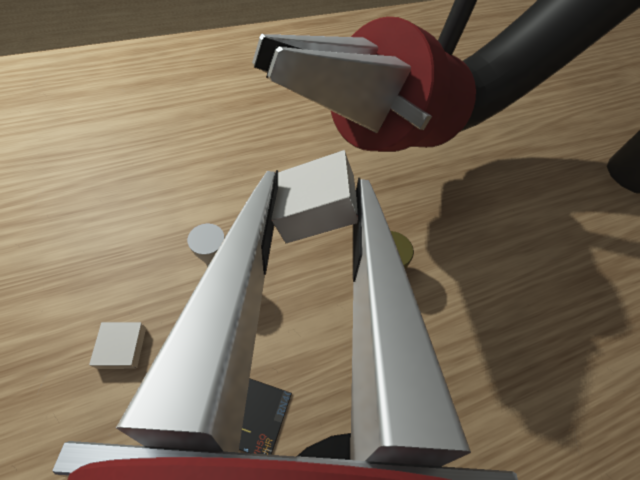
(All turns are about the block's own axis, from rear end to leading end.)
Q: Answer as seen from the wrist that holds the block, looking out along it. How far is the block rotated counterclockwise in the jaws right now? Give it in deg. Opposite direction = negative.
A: 25
